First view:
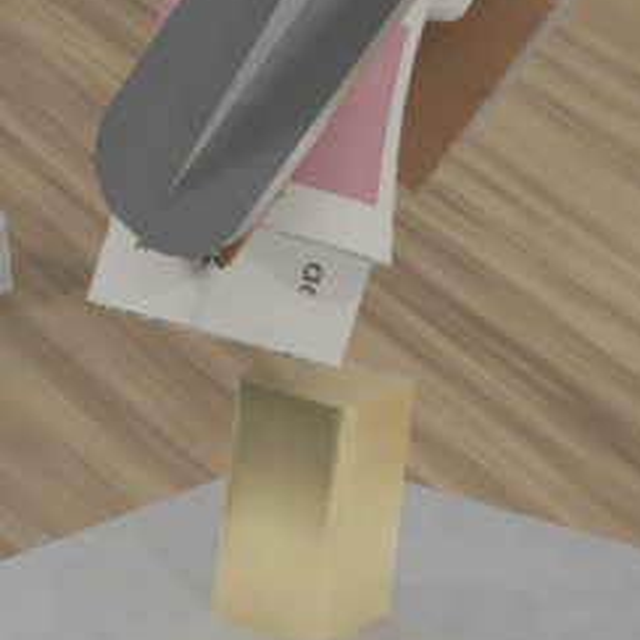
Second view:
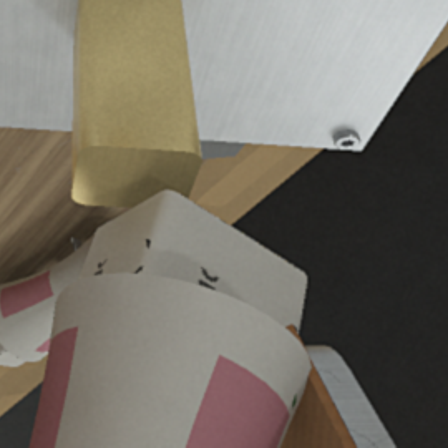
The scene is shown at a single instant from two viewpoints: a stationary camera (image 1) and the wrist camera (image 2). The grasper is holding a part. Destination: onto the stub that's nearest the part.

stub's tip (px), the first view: (328, 380)
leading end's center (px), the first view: (213, 336)
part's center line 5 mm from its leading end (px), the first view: (225, 297)
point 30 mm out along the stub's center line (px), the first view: (354, 150)
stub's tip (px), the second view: (134, 179)
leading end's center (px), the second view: (194, 251)
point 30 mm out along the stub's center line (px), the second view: (146, 414)
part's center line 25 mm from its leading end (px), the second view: (146, 426)
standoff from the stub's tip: 5.2 mm
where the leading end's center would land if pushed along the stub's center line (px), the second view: (191, 218)
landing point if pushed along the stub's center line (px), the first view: (208, 376)

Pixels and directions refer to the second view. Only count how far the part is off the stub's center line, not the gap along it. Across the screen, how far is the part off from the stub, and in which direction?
7.9 mm to the right

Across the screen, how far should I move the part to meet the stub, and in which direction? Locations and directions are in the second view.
7.9 mm to the left

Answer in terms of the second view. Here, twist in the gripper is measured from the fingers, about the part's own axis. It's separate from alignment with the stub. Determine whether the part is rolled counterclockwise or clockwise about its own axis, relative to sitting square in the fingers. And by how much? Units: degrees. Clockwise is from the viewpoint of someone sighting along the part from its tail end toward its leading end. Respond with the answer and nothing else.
clockwise, 23.6 deg

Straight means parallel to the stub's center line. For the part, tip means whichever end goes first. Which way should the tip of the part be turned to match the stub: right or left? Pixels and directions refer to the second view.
Left

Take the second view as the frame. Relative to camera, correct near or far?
Near

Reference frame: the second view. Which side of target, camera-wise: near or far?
Far.

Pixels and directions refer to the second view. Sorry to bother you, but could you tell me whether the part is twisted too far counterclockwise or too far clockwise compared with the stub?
Clockwise

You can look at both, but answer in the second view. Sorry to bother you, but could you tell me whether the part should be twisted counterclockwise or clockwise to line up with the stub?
Counterclockwise

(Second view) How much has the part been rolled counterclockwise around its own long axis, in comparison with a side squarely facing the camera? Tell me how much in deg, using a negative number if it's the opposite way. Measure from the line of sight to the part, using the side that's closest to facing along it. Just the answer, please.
-25.8
